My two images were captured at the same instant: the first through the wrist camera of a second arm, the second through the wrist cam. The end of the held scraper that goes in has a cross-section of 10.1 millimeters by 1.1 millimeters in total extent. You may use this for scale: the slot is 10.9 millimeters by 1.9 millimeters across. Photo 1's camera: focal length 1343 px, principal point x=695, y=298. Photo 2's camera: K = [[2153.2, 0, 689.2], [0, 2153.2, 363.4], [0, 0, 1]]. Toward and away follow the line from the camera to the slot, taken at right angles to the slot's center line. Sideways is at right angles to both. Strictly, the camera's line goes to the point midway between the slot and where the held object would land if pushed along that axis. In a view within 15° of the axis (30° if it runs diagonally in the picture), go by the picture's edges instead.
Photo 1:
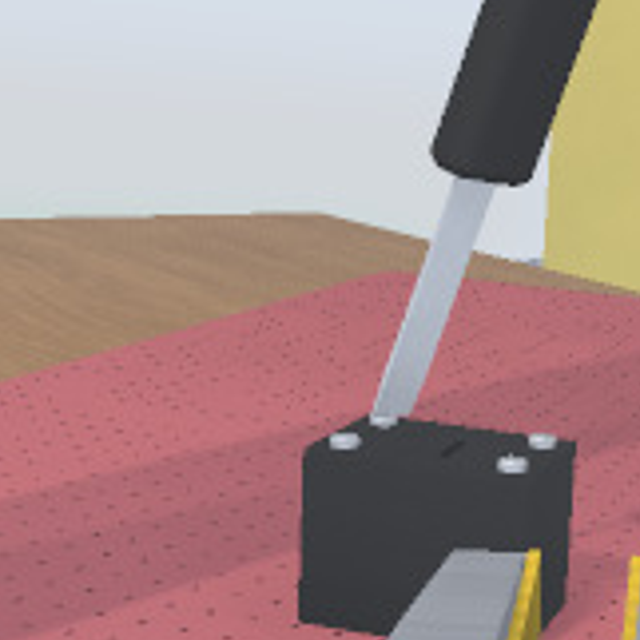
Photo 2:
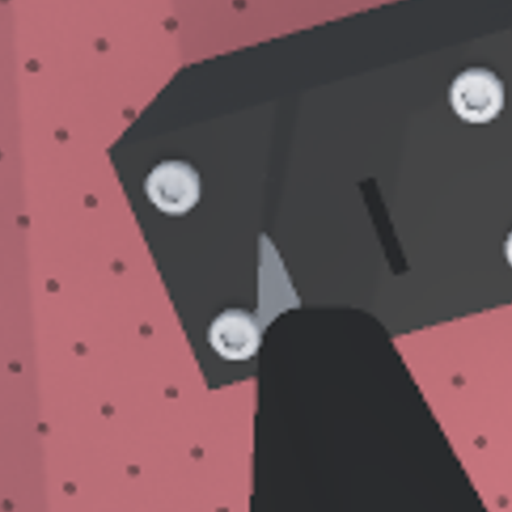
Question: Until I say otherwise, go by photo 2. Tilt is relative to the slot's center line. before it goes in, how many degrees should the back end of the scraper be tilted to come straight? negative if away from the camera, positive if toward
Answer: -13°
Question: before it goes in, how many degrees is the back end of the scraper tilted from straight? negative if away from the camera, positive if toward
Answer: +13°
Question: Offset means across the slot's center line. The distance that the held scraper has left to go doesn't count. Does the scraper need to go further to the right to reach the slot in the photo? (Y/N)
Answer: Y
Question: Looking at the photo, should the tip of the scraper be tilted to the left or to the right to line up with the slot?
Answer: To the right.
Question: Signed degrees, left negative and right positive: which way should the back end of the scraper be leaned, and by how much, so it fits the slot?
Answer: -12°
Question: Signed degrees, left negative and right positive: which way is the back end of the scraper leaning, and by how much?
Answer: +12°
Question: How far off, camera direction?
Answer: 9.4 mm too far from the camera.
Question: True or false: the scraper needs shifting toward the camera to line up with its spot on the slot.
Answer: True
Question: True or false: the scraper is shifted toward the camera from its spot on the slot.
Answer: False
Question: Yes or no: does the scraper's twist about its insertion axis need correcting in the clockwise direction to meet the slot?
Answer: No
